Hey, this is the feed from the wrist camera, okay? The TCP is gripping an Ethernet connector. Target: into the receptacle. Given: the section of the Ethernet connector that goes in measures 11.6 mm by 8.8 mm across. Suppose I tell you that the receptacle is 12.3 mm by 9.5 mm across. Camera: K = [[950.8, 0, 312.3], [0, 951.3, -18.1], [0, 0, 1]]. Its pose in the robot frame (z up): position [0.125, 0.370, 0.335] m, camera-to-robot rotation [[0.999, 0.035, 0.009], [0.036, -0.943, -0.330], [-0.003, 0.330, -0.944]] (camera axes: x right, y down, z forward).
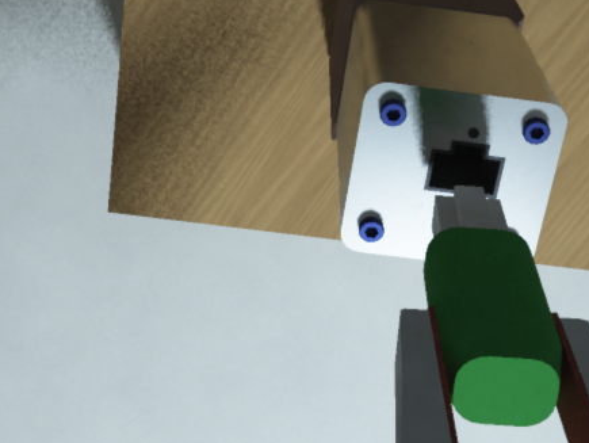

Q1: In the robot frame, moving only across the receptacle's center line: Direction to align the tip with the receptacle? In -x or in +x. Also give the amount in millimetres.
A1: 0.5 mm +x
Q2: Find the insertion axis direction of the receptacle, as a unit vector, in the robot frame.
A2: [0.00, 0.00, -1.00]
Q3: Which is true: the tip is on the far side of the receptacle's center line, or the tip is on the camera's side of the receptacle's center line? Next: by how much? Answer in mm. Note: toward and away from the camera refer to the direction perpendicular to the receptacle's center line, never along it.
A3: 3.7 mm to the far side
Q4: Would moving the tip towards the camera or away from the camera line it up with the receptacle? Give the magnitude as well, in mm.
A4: 3.7 mm towards
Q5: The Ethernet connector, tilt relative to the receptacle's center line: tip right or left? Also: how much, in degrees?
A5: 1 degree right
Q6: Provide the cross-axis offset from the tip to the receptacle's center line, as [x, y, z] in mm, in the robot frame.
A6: [0.5, 4.0, 0.0]
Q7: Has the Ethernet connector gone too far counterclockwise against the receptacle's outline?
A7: Yes
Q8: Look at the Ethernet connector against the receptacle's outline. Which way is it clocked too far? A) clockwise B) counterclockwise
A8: B
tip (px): (465, 212)
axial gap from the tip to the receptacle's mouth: 6.4 mm
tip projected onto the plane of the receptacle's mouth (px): (460, 192)
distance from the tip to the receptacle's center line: 4.1 mm
